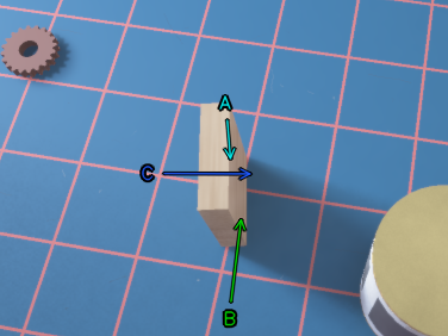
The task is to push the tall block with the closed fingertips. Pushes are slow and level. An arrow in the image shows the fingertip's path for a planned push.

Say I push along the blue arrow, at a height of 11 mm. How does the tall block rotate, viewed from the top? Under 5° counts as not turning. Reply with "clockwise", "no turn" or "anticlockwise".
clockwise
